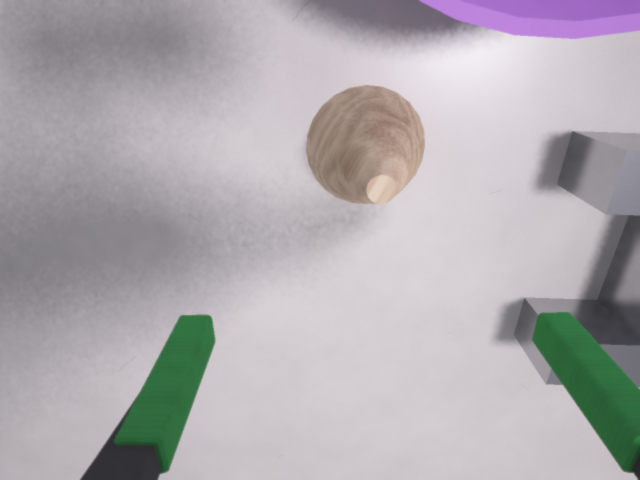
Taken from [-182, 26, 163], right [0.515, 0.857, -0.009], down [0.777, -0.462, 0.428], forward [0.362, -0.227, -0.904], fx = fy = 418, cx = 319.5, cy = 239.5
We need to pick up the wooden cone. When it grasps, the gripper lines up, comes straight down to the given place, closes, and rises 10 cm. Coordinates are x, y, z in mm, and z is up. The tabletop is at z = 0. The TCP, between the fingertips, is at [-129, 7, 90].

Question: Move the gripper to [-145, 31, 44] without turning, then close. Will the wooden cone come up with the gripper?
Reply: No.

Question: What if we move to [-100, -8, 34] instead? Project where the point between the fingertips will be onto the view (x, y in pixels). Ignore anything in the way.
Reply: [359, 305]

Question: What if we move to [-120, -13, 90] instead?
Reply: [317, 388]
